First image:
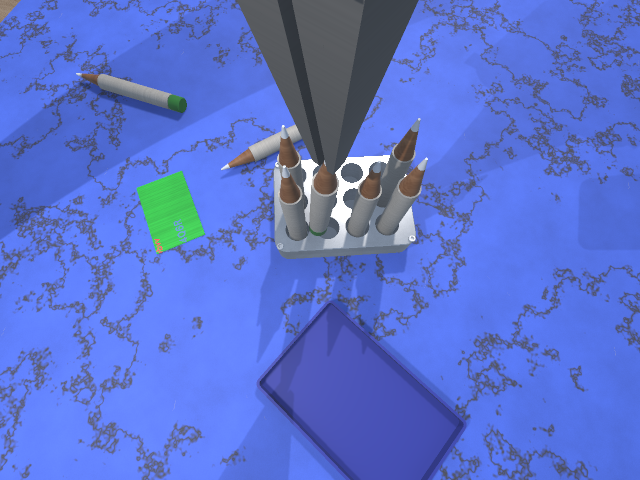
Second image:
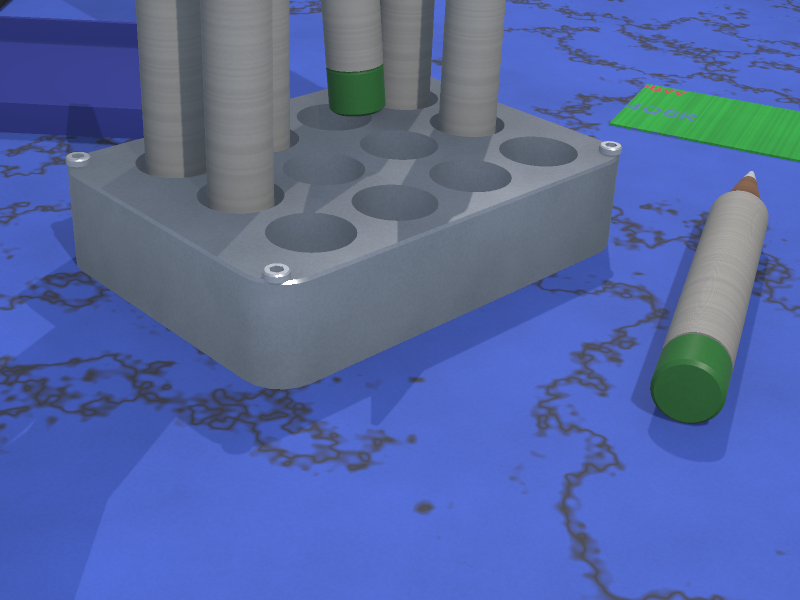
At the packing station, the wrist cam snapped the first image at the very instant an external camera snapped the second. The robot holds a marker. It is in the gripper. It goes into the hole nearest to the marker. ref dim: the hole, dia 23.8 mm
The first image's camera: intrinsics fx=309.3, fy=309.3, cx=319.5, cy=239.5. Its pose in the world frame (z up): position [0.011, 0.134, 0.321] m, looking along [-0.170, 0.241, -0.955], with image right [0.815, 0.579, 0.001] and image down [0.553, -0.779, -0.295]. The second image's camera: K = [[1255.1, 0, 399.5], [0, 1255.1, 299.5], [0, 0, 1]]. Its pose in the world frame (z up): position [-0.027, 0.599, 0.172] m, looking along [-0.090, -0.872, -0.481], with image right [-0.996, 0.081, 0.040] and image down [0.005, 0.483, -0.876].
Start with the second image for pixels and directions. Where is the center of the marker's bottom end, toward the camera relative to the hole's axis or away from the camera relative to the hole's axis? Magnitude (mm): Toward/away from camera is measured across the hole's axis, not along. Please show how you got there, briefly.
The second image: bottom at (357,108), hole at (334,116)
The first image: bottom at (318,227), hole at (327,227)
Let g be the gap along the axis, d the offset away from the second image's camera, and s the offset to the right in the second image
s ≈ 7.4 mm
In the second image it looks 2.9 mm out along the axis: 0.94 g + 0.35 d = 2.9
In the first image it looks -0.4 mm out along the axis: 0.33 g - 0.78 d + 0.53 s = -0.4
Solving: g = 0.9 mm, d = 5.9 mm
=> away, 5.9 mm
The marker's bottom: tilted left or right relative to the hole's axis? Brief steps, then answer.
Bottom at (357,108)
30 mm back along its center line: (351,15)
If it were straight, that would be at (359,16)
The difference has a component of 8.3 px left
At about 3.23 px/mm, that's 8.3 / 3.23 = 2.6 mm
Its back end leans asin(2.6 / 30) = 5° that way, so its bottom points right
=> right
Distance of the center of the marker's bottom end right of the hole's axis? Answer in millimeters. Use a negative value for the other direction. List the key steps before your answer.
Bottom at (357,108), hole at (334,116)
Gap along the axis ≈ 0.9 mm
Pushed straight in, it lands at (357,111)
Its miss has a component of 23.1 px right
Scale that way ≈ 3.14 px/mm
Offset = 23.1 / 3.14 = 7.4 mm
=> 7.4
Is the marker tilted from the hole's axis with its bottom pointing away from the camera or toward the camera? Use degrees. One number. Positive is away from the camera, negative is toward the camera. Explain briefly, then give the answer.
If it were straight, the marker would be seen about 70° from end-on
It's seen about 72° from end-on
Its back end leans 72 - 70 = 2° away from the camera, so its bottom points toward the camera
=> -2
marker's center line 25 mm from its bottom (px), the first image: (319,220)
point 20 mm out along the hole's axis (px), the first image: (328,220)
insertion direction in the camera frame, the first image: [0.00, 0.30, 0.96]
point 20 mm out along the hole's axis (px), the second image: (335,55)
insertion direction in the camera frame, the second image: [-0.04, 0.88, 0.48]
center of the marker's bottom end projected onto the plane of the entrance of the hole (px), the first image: (318,227)
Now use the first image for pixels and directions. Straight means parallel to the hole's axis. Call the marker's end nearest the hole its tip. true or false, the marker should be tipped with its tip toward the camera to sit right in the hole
true
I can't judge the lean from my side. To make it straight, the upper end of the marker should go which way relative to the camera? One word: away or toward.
away
